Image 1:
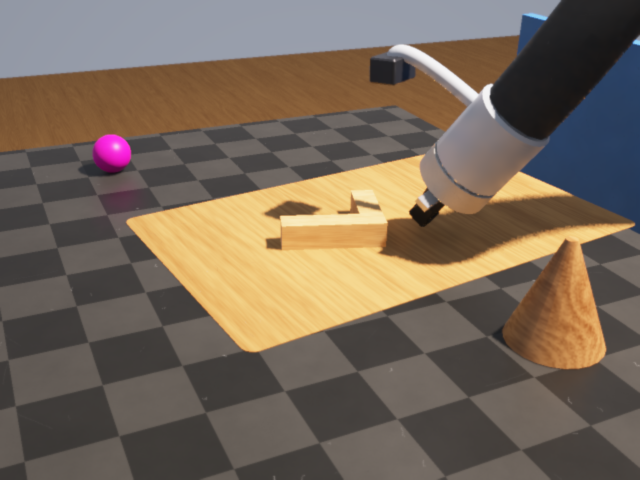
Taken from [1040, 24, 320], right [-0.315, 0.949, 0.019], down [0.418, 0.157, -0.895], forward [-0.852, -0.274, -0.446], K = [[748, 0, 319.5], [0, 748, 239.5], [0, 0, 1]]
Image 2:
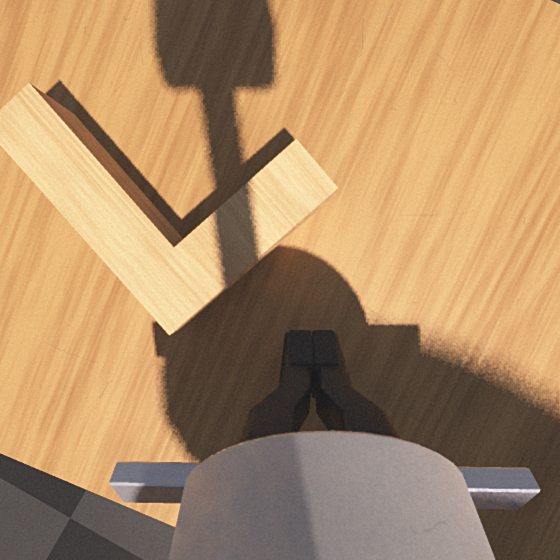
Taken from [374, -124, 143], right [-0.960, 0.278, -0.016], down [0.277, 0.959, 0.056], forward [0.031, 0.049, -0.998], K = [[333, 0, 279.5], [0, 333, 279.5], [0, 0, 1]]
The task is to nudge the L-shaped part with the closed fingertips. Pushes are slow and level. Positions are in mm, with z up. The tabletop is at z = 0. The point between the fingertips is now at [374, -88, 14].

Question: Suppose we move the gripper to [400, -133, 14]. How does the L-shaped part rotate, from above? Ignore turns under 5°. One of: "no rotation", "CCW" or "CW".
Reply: no rotation

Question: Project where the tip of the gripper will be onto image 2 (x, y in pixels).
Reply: [213, 258]
